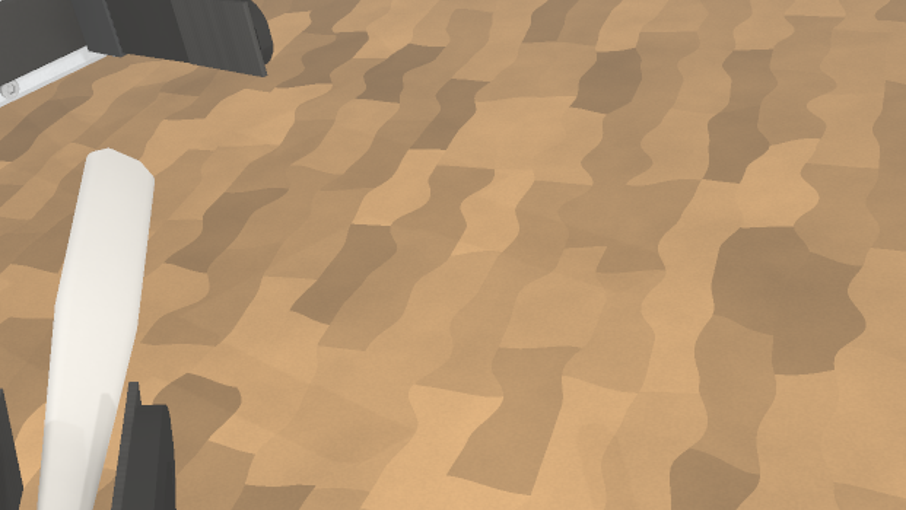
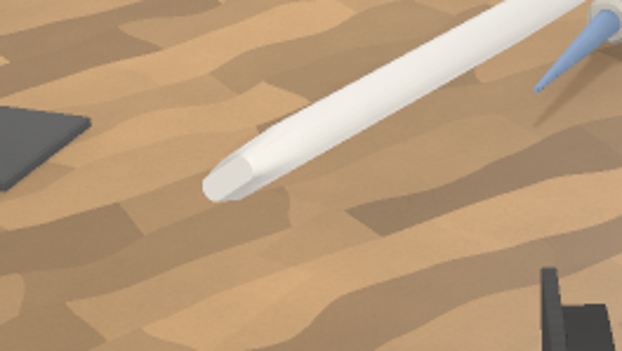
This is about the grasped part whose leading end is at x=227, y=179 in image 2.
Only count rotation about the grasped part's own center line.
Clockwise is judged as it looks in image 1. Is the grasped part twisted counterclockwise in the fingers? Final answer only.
No
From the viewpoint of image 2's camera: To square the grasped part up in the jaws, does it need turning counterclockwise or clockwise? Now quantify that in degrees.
30° clockwise
